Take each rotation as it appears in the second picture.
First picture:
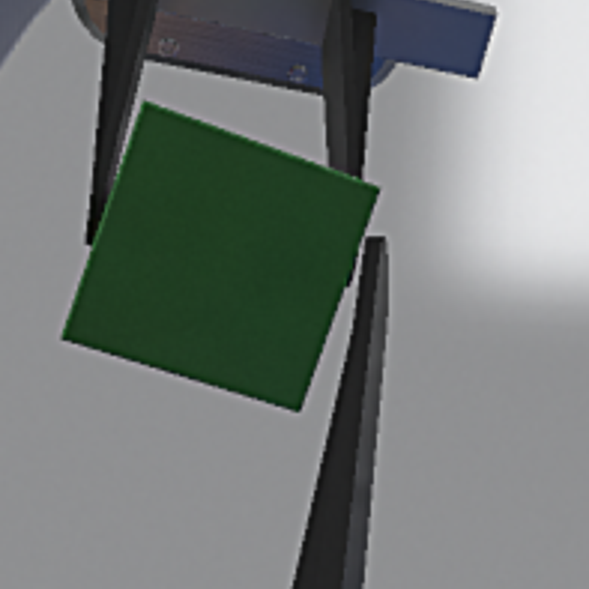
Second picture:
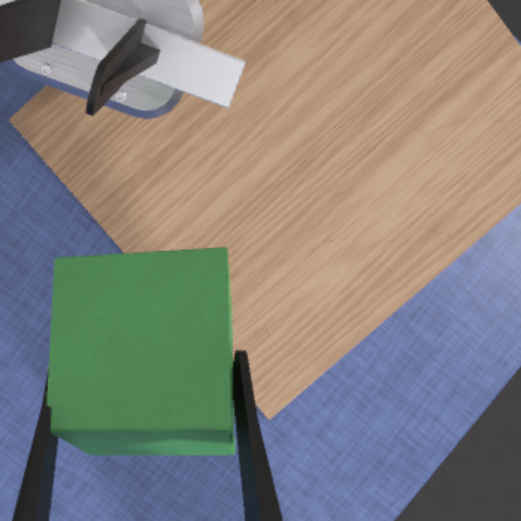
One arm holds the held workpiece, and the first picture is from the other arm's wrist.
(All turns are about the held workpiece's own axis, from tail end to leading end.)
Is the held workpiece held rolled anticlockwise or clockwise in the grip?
anticlockwise
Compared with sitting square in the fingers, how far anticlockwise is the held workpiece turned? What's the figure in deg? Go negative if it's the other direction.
+10
